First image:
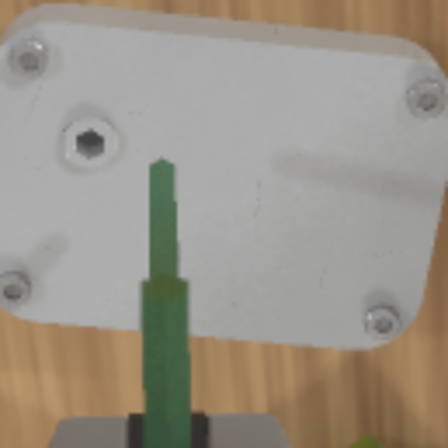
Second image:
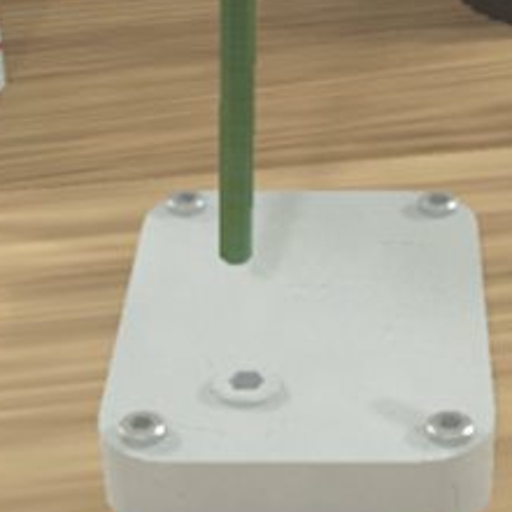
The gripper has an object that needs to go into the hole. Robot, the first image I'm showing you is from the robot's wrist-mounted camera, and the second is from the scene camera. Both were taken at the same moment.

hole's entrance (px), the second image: (246, 380)
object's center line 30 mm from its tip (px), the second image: (237, 24)
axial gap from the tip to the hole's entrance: 11.2 mm
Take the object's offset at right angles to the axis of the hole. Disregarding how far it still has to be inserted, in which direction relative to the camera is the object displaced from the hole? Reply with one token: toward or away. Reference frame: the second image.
away
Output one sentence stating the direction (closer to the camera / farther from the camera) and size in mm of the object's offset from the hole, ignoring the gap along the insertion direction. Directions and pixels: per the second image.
The object is 10.1 mm farther from the camera.
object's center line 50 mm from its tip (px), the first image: (166, 377)
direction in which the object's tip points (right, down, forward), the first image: [-0.01, -0.47, 0.88]
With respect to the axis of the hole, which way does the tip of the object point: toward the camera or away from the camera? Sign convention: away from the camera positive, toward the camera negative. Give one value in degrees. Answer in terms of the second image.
0.0
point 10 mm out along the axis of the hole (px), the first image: (87, 170)
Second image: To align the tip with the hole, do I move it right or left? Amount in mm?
right, 0.5 mm
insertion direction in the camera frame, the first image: [-0.01, -0.42, 0.91]
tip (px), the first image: (161, 171)
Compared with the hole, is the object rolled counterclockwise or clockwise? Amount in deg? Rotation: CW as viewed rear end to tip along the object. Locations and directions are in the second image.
Hard to tell from this view: somewhere between 1.0 degrees clockwise and 28.0 degrees counterclockwise. I'd look again from closer, or from another side.
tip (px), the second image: (235, 258)
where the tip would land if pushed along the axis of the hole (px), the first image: (160, 142)
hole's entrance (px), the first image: (89, 144)
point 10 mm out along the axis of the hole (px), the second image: (242, 309)
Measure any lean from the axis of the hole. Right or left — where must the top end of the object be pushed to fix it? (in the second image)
It must be pushed to the left.
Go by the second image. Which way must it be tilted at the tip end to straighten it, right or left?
right
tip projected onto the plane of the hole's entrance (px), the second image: (239, 336)
